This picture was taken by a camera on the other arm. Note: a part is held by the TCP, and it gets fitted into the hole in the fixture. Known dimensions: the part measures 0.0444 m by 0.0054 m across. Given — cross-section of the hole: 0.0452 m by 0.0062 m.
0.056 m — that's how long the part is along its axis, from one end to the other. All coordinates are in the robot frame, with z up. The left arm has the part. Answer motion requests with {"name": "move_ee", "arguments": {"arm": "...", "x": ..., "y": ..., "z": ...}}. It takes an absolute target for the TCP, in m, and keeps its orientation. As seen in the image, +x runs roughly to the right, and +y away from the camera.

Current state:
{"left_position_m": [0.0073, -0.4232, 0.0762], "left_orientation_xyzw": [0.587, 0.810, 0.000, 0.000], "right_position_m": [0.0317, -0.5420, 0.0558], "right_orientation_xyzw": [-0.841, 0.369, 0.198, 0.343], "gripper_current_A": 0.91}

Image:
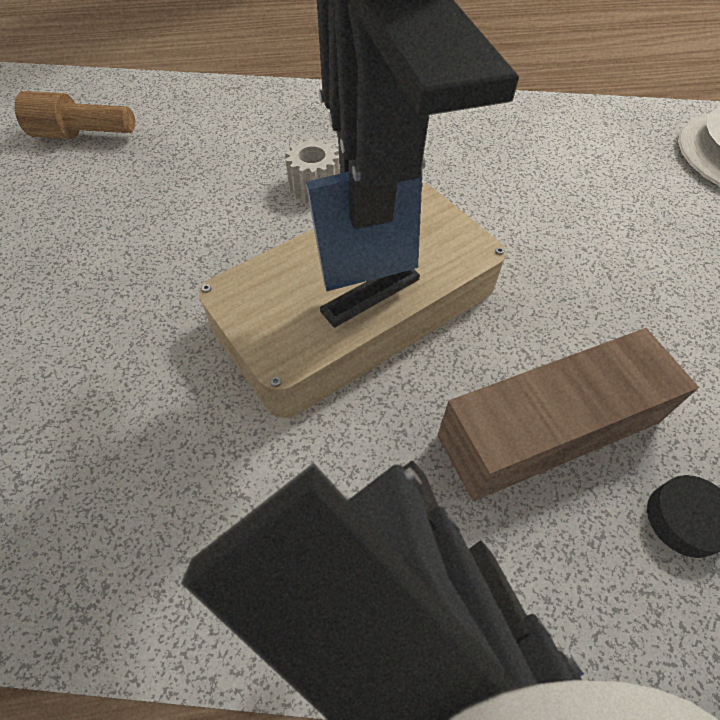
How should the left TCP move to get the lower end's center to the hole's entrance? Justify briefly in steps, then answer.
Now at [0.0073, -0.4232, 0.0762]
Move by [0.0003, -0.0025, -0.0068]
x: 0.0073 + 0.0003 = 0.0076
y: -0.4232 - 0.0025 = -0.4257
z: 0.0762 - 0.0068 = 0.0694
Answer: {"name": "move_ee", "arguments": {"arm": "left", "x": 0.0076, "y": -0.4257, "z": 0.0694}}
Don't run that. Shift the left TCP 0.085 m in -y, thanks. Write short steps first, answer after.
Now at [0.0073, -0.4232, 0.0762]
Move by [0.0000, -0.0850, 0.0000]
x: 0.0073 + 0.0000 = 0.0073
y: -0.4232 - 0.0850 = -0.5082
z: 0.0762 + 0.0000 = 0.0762
Answer: {"name": "move_ee", "arguments": {"arm": "left", "x": 0.0073, "y": -0.5082, "z": 0.0762}}
